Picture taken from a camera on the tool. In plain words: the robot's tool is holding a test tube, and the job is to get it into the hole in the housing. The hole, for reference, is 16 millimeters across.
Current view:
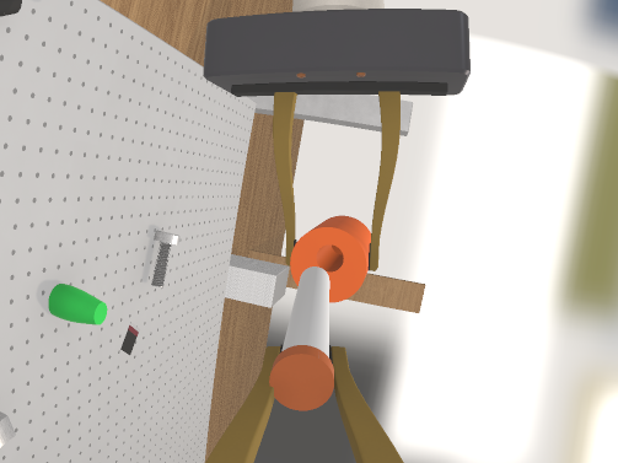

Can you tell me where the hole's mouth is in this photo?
(329, 258)
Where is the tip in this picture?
(314, 280)
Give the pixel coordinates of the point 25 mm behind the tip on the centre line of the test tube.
(313, 294)
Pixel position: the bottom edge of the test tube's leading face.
(314, 293)
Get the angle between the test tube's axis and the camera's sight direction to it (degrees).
15 deg
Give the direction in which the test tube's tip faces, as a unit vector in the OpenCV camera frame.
[0.04, -0.14, 0.99]
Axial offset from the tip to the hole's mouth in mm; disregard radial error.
Unclear at this size: about 27 to 55 mm. A closer look would settle it.
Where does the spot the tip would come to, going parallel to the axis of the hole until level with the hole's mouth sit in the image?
(325, 267)
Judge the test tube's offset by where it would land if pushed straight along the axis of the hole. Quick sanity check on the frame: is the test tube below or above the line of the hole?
Below
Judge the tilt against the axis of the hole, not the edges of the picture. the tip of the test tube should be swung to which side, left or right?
right
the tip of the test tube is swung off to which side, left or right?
left
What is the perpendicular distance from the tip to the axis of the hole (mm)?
6 mm
